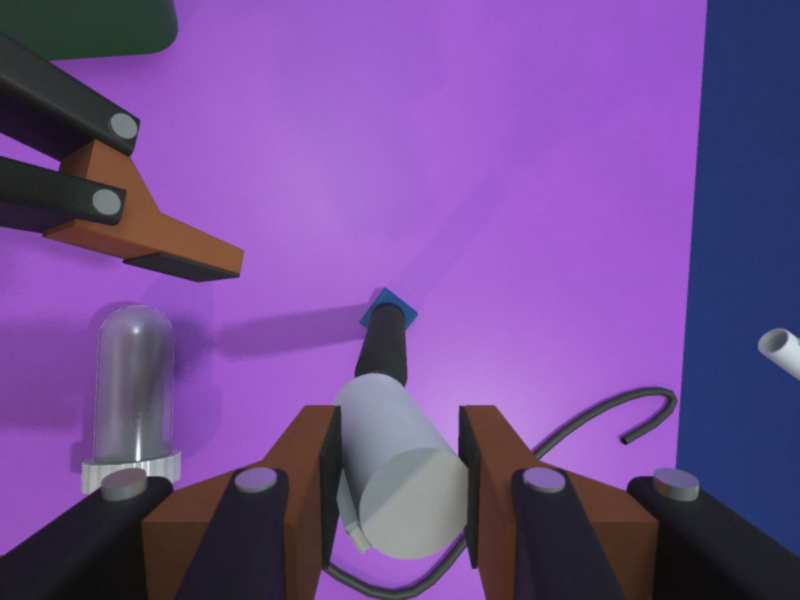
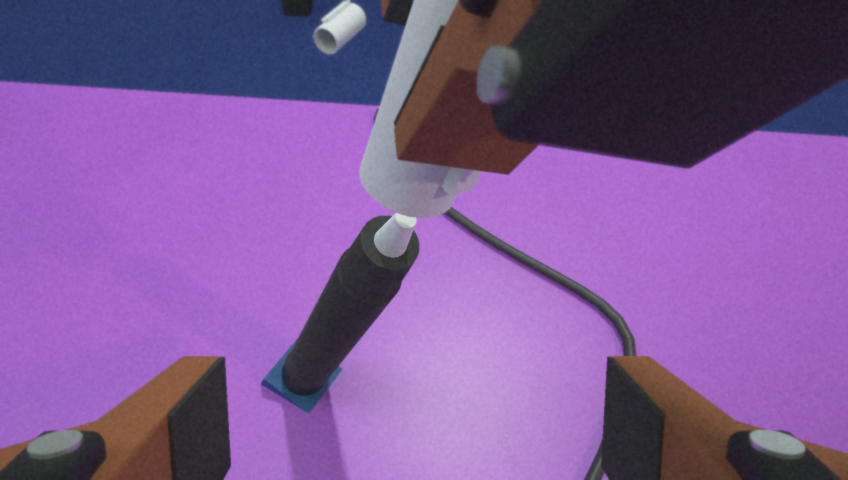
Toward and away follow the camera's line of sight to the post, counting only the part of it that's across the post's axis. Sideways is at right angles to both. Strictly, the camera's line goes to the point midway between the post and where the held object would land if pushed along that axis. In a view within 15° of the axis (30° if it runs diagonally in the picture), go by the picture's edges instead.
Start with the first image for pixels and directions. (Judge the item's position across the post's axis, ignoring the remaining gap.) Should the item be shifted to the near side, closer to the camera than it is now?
No
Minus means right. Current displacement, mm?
1.2 mm
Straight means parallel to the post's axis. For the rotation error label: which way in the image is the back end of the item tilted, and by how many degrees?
Right, 14.6°
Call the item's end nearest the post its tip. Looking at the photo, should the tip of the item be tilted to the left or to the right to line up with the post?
To the right.
